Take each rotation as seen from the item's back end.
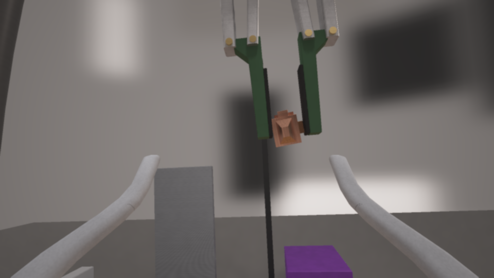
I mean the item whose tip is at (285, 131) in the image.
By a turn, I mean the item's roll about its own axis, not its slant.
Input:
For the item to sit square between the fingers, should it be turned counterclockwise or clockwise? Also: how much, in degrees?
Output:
7 deg counterclockwise
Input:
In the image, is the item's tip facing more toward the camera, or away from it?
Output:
Toward
